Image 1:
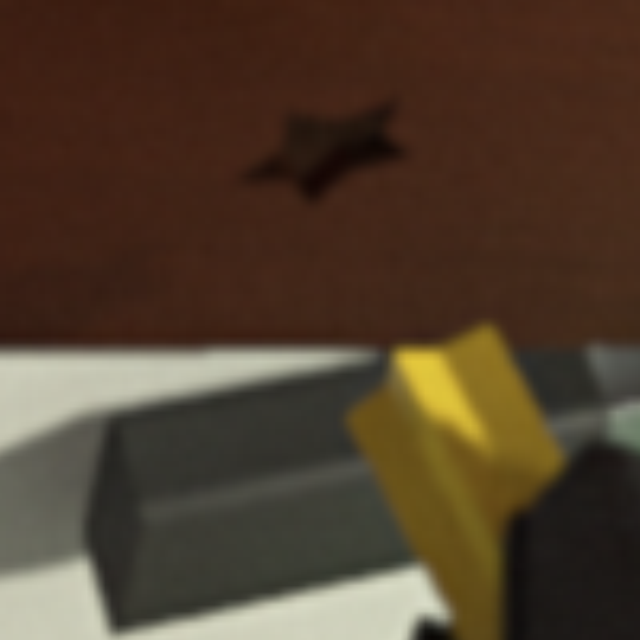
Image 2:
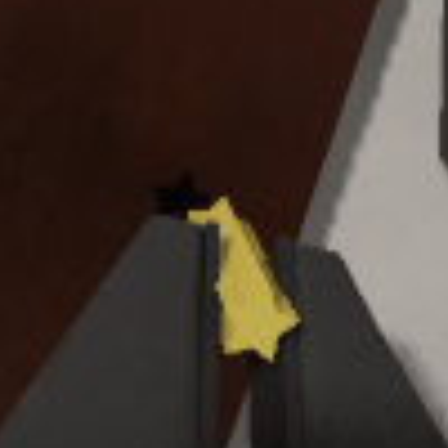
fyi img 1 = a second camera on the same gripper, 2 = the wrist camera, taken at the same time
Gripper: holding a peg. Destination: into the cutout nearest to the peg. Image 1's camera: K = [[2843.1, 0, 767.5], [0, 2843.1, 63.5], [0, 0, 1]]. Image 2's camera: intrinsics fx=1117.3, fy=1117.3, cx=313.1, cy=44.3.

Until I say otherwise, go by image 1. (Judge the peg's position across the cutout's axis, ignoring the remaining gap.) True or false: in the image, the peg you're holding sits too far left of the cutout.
False
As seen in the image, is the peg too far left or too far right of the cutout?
Too far right
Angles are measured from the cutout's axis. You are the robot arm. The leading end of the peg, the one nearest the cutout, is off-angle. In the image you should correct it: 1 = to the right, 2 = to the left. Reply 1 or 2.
1
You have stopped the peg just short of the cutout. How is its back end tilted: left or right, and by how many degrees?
Right, 8°
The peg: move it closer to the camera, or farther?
Closer
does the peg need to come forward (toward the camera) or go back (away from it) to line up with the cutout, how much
forward, 3 mm
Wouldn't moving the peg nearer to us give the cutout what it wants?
Yes
